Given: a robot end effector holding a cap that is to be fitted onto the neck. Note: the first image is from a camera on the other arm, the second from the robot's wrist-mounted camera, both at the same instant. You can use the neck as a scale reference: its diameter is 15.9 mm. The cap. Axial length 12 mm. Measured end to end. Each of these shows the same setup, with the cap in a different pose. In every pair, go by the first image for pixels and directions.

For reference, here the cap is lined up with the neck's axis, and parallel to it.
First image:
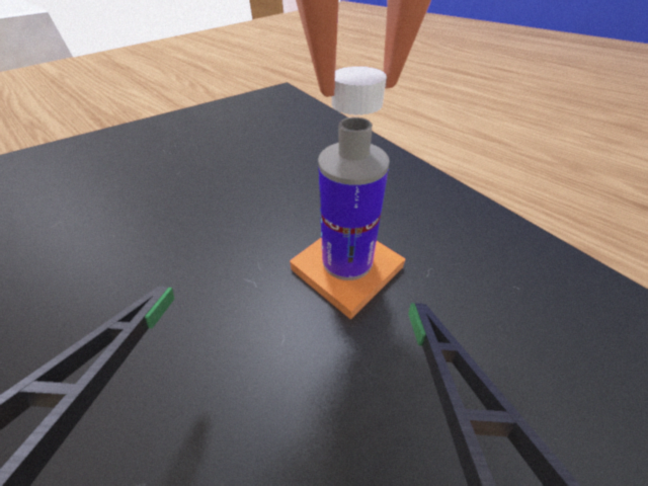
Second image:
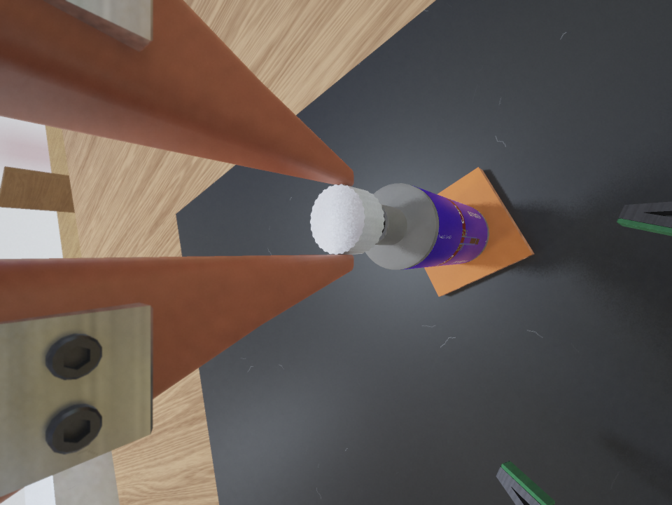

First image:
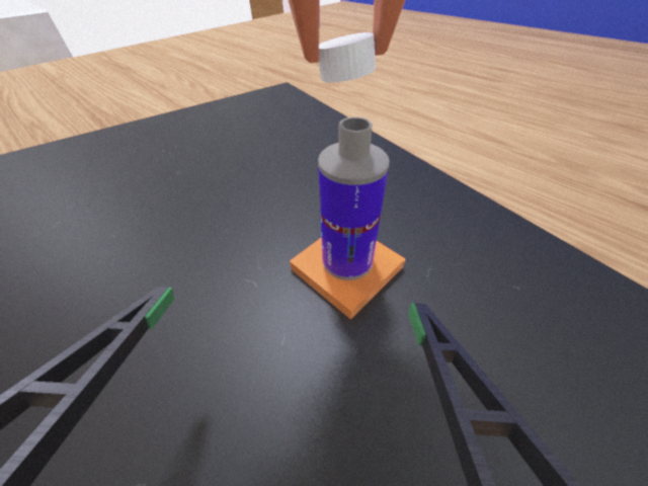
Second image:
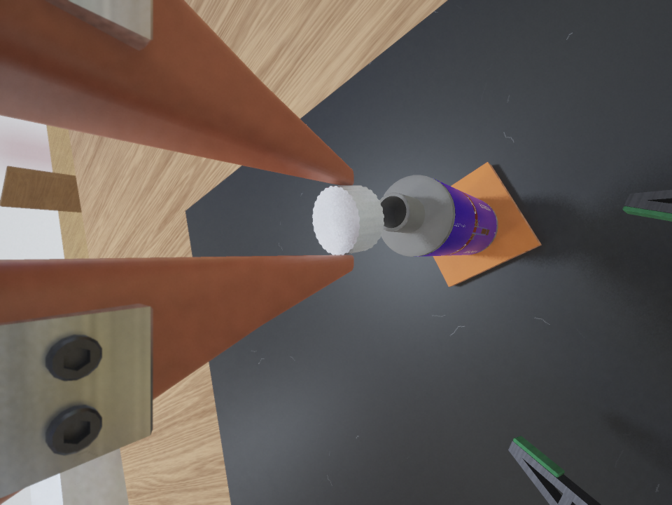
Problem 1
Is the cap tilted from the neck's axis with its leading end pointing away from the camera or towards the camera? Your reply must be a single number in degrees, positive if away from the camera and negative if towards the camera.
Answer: -5
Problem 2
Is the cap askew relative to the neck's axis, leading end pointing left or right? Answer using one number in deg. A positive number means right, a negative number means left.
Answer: +11
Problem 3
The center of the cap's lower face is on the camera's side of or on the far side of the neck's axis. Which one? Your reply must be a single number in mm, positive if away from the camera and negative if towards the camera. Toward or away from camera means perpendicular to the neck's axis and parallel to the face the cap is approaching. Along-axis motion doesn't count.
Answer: -0.4
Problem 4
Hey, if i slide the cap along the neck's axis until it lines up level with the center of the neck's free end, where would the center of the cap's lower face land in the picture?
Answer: x=346, y=124
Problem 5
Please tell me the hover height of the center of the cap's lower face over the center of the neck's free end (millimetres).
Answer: 21.7 mm

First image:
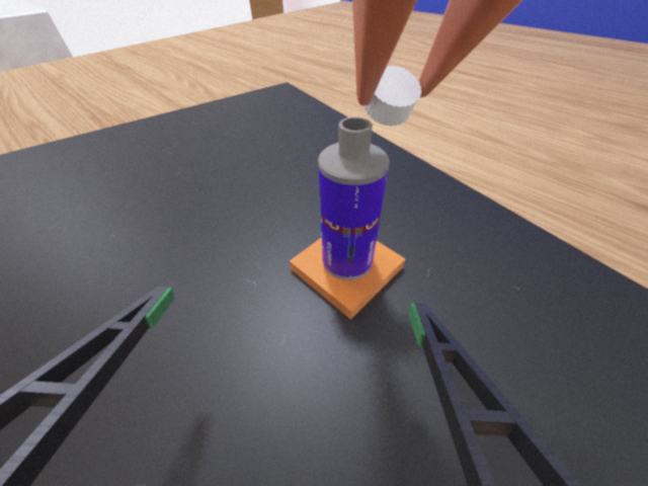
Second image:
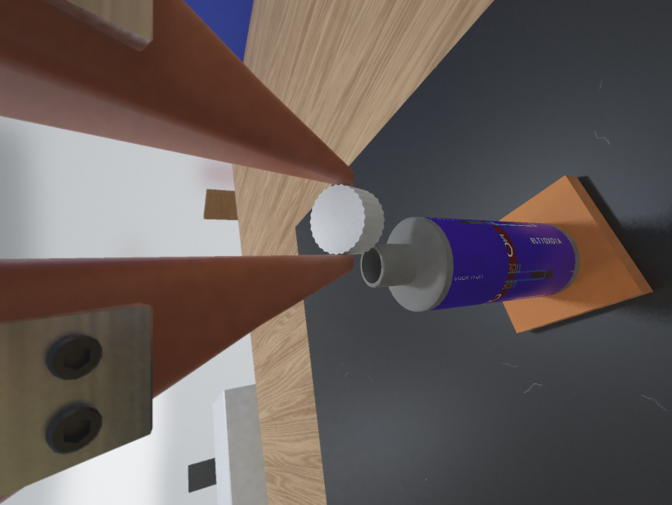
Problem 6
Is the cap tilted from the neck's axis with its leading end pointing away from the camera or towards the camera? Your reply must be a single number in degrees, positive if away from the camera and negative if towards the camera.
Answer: +22
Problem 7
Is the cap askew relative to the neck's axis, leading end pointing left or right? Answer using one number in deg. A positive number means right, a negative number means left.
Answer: -11
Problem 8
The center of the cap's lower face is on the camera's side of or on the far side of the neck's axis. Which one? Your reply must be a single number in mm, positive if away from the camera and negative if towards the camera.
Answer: +7.3
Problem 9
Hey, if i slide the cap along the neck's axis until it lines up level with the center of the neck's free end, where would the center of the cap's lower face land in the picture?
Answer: x=385, y=118
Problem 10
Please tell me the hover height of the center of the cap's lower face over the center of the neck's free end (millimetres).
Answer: 5.8 mm

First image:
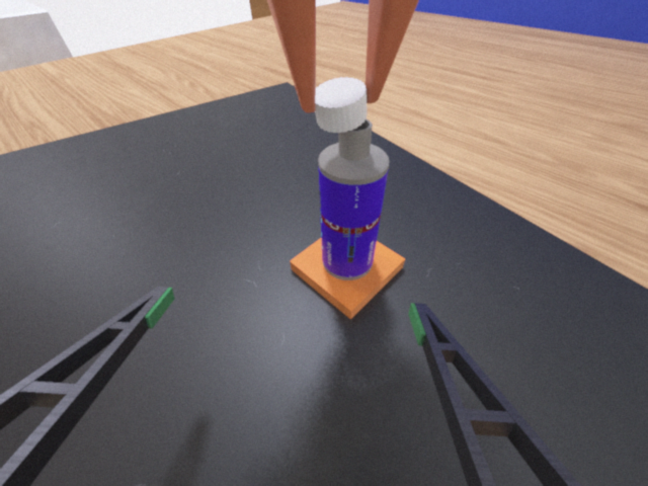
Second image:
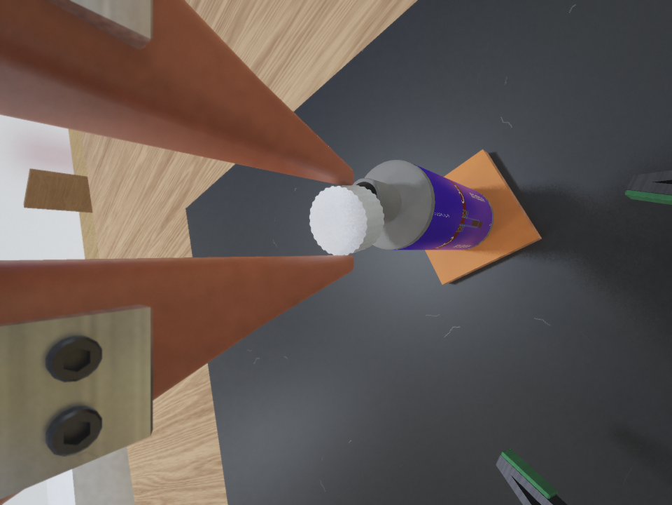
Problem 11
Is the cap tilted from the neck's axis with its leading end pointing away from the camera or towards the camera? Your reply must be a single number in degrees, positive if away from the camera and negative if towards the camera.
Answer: +9
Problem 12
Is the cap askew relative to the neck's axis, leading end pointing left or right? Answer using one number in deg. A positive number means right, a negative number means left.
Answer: +8
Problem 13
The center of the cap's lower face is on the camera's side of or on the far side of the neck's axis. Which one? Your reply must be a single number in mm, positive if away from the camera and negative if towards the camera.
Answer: -2.8
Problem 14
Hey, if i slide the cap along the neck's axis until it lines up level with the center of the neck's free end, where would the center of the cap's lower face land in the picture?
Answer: x=341, y=126
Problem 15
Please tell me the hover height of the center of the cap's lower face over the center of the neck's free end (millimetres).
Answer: 4.5 mm

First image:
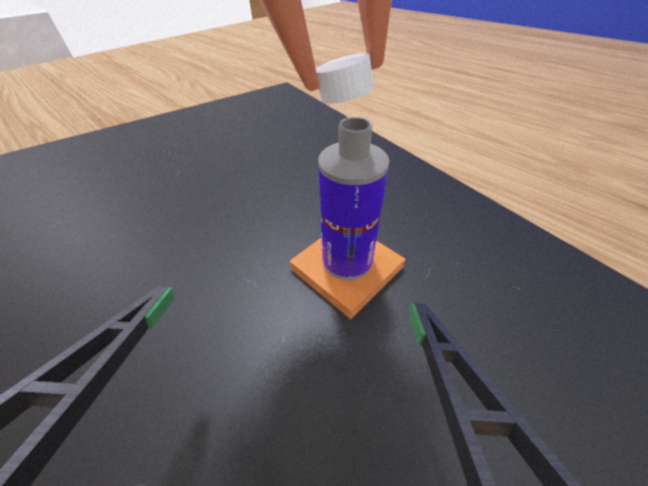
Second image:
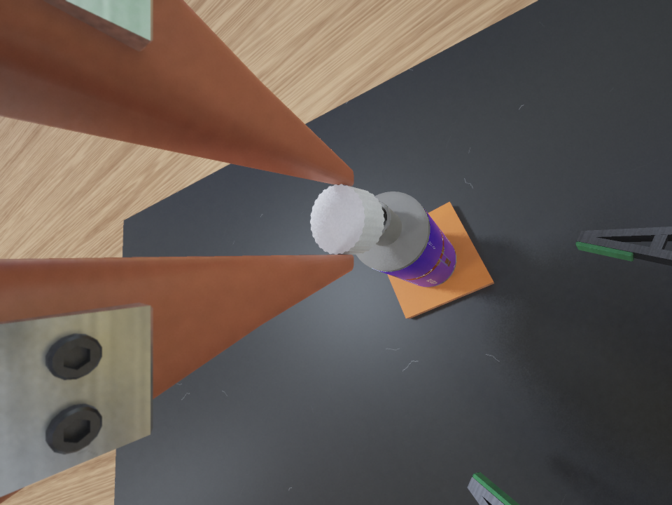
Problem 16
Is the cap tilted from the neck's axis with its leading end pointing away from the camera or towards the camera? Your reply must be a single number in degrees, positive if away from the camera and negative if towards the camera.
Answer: -5
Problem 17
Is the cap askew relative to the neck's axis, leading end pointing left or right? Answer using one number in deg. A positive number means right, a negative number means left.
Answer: +14
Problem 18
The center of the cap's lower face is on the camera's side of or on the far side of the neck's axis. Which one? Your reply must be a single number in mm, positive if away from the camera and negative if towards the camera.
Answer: -2.4
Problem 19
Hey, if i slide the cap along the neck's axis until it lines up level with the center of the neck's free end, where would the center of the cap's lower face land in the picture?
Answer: x=345, y=126
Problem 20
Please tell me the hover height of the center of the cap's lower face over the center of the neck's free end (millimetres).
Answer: 14.6 mm

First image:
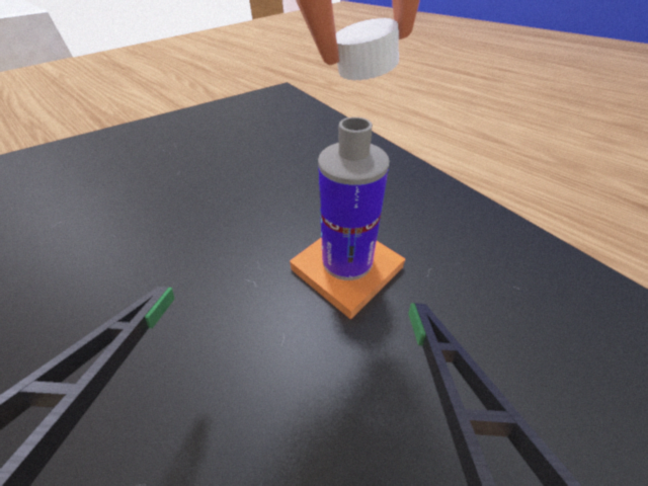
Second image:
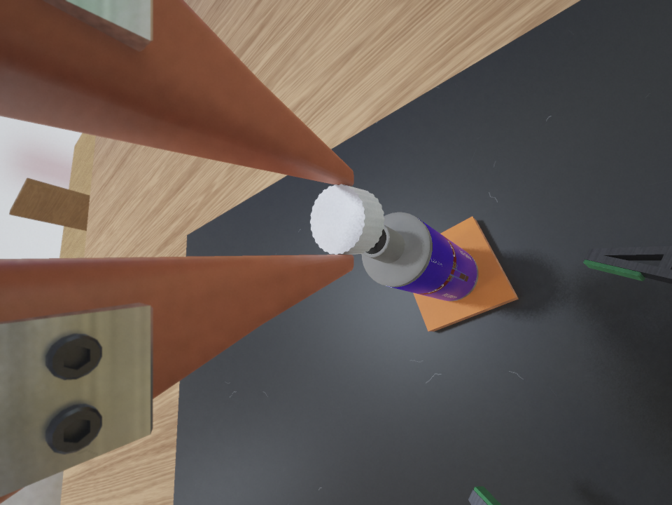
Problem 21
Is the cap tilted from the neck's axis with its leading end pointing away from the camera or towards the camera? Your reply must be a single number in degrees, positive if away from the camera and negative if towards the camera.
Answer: +5
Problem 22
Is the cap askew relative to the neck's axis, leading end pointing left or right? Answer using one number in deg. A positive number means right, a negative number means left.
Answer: +11
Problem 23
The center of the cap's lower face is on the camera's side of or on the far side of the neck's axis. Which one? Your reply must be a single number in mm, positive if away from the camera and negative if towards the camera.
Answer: -8.6
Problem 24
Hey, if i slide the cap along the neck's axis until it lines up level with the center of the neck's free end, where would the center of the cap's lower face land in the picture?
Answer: x=362, y=132
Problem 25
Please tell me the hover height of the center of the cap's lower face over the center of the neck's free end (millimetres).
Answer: 26.9 mm
